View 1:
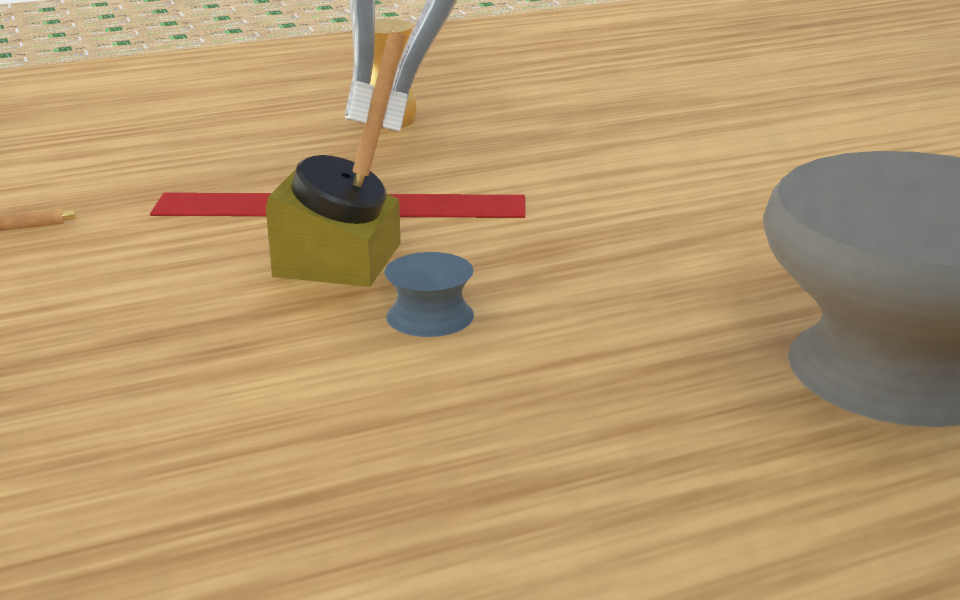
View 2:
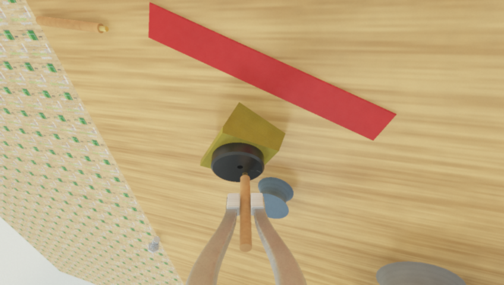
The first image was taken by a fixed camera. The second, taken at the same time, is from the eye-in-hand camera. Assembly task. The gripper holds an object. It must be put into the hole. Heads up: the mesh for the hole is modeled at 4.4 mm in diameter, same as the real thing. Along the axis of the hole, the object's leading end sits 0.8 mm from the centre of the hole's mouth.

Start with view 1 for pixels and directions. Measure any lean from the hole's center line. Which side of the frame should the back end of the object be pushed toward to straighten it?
Right
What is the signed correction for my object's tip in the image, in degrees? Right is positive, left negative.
-4°
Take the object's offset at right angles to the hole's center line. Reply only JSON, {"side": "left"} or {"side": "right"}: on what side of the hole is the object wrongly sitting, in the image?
{"side": "right"}
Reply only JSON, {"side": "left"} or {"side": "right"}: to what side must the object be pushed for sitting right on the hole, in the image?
{"side": "left"}
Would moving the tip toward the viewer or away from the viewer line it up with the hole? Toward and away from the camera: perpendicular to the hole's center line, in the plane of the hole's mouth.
away
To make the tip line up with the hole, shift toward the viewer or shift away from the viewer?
away
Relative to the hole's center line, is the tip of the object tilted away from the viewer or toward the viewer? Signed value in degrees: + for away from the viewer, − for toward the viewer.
-19
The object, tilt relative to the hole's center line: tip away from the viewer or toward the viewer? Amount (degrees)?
toward, 19°
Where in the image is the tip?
(357, 185)
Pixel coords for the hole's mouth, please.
(346, 175)
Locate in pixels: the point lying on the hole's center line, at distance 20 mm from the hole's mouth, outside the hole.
(360, 135)
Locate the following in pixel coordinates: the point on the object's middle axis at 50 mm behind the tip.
(387, 70)
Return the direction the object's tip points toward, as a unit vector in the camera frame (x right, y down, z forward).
[-0.27, 0.94, 0.21]
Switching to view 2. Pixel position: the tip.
(245, 174)
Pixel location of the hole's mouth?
(240, 167)
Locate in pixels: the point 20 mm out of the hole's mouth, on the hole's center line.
(239, 191)
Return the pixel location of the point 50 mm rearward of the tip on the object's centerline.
(245, 225)
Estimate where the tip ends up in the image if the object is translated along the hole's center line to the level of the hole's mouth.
(245, 173)
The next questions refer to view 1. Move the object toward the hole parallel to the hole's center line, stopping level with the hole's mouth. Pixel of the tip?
(356, 187)
